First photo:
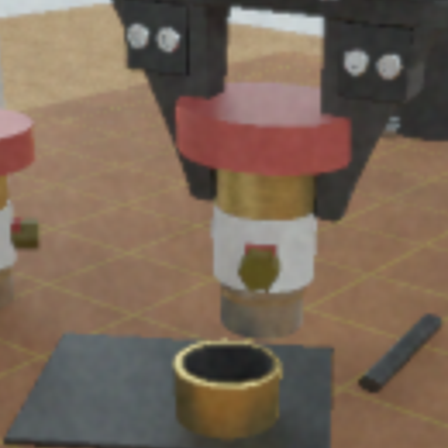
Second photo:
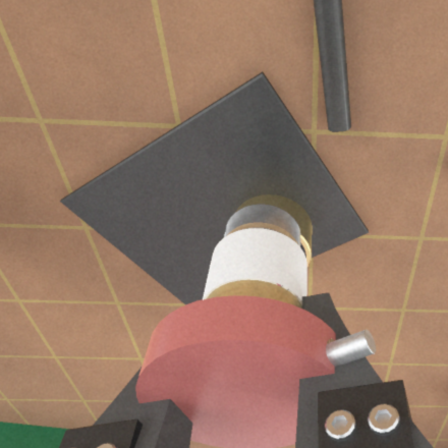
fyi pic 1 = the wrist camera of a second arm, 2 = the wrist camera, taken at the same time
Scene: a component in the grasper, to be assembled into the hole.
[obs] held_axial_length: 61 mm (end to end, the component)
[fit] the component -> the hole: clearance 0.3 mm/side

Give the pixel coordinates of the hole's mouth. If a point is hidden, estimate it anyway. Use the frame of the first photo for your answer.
(227, 362)
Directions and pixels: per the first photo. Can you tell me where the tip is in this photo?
(261, 322)
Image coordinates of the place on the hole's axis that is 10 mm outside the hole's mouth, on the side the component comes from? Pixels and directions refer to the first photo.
(227, 329)
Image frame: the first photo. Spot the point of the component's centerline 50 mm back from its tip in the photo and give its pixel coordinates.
(268, 145)
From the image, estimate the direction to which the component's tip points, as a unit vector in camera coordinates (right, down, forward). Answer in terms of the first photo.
[-0.04, 0.85, 0.53]
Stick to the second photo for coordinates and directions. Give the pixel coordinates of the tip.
(263, 233)
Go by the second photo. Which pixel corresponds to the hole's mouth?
(269, 256)
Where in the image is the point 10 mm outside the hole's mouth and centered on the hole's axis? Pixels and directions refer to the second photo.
(266, 276)
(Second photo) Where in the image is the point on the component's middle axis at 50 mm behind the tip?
(248, 364)
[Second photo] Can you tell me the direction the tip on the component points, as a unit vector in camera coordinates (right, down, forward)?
[-0.02, -0.72, 0.70]
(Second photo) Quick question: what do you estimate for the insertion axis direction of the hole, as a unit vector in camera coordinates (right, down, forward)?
[-0.01, -0.72, 0.69]
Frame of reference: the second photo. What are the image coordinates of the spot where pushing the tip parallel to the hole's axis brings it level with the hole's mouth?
(265, 220)
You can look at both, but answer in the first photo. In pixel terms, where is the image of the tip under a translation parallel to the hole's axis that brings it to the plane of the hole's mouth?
(260, 343)
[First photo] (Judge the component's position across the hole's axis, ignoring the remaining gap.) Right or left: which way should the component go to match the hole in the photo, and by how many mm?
Left, 9 mm
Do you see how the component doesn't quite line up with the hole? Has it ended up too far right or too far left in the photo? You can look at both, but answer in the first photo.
It's ended up too far right.
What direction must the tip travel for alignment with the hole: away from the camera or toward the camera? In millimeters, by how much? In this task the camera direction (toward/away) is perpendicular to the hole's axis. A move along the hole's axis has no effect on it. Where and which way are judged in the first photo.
toward, 13 mm
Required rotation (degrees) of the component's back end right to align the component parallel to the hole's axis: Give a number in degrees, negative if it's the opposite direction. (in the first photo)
-1
